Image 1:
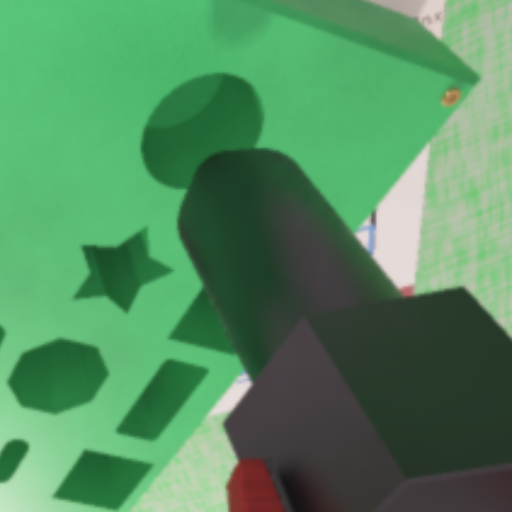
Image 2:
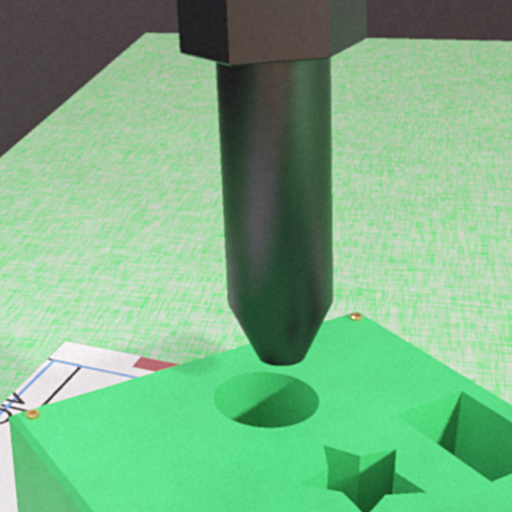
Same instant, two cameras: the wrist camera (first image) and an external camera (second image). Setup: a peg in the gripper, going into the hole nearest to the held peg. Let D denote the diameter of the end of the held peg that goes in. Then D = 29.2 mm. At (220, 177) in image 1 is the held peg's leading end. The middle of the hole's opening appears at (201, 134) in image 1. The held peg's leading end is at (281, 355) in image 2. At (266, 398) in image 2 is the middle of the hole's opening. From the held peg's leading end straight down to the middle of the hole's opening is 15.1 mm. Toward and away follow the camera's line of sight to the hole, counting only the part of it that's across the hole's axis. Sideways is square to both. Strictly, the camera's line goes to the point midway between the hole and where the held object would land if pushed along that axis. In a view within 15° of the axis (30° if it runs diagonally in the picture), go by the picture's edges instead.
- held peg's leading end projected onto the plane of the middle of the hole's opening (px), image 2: (280, 400)
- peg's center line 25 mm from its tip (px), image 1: (250, 225)
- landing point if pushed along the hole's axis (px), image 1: (205, 148)

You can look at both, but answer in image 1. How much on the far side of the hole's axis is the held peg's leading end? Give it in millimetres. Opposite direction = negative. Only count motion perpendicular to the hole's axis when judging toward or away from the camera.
4

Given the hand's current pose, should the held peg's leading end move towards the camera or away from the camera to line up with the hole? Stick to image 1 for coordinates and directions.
towards

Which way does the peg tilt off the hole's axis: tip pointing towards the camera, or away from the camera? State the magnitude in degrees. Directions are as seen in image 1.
3 deg away

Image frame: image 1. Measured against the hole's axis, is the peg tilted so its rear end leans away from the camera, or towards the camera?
towards
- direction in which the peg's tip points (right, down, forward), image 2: [0.09, 0.92, 0.37]
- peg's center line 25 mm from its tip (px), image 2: (279, 274)
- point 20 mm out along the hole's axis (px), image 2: (267, 338)
